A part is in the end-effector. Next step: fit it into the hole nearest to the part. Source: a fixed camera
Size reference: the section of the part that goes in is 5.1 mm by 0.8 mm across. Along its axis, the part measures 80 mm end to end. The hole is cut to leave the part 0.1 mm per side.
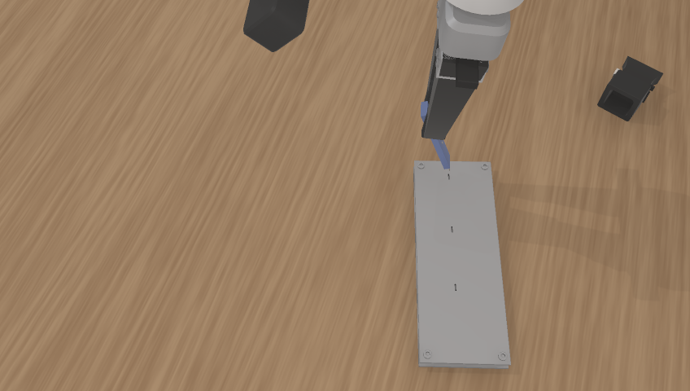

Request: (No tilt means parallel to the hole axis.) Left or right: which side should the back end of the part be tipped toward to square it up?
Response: Right
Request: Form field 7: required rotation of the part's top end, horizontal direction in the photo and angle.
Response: Right, 19°
